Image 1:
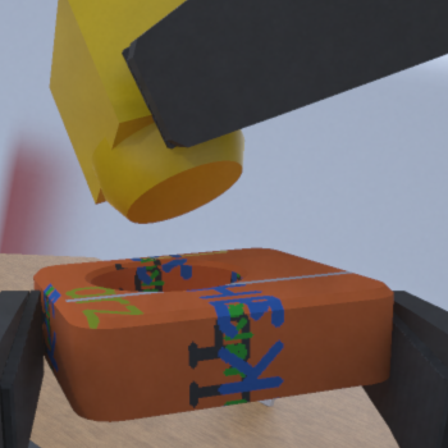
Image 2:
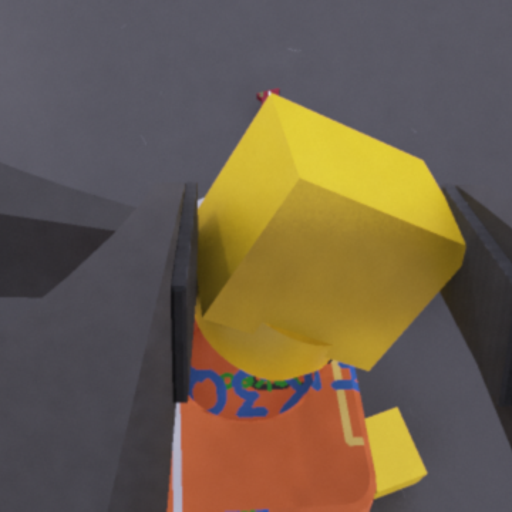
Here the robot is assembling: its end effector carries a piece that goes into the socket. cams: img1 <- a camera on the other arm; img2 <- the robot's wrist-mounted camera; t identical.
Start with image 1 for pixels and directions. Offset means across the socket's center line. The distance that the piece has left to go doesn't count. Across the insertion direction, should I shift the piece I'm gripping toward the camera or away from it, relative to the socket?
I should shift it toward the camera.
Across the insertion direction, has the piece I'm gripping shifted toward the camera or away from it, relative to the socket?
It has shifted away from the camera.
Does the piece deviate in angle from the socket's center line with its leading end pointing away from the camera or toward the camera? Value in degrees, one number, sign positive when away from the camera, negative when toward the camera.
-25
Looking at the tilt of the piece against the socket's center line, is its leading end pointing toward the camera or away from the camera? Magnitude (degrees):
toward, 25°
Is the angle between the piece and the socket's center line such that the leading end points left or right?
right
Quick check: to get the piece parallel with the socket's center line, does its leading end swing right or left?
left
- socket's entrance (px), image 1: (165, 273)
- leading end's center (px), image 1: (184, 194)
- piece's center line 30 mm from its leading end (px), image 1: (128, 62)
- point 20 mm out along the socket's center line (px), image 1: (162, 168)
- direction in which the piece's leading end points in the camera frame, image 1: [0.36, 0.91, -0.23]
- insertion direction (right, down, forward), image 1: [0.04, 0.97, 0.22]
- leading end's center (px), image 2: (250, 327)
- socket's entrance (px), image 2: (245, 350)
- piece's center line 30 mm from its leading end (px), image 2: (339, 207)
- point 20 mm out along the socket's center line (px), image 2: (248, 292)
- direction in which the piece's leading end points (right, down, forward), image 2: [-0.48, 0.76, 0.45]
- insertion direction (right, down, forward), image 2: [0.00, 0.70, 0.71]
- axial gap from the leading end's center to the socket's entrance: 15.0 mm
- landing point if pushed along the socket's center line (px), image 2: (248, 370)
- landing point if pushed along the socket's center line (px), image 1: (186, 271)
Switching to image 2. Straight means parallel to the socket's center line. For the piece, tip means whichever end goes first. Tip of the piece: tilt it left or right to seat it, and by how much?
Right by 28°
